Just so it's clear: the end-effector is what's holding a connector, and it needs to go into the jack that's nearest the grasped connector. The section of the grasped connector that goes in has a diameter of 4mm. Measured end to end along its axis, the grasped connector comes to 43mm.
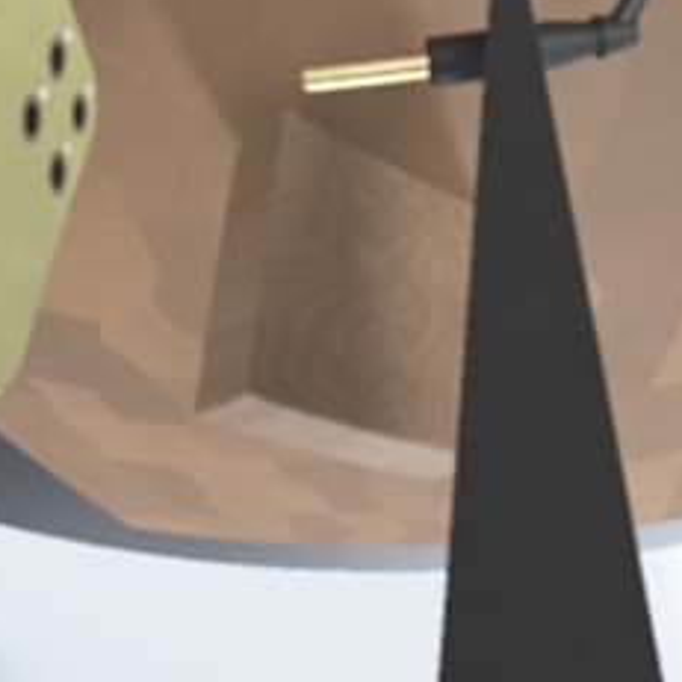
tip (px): (300, 77)
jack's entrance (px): (57, 58)
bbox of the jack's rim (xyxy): [50, 43, 63, 73]
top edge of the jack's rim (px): (57, 43)
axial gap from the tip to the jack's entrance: 36 mm
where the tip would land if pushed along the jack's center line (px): (54, 64)
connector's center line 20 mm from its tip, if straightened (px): (447, 77)
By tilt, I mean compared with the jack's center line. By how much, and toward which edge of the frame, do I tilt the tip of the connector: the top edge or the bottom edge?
7° toward the top edge
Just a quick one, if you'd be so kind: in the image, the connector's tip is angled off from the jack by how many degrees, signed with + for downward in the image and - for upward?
+7°
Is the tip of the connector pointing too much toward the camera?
Yes
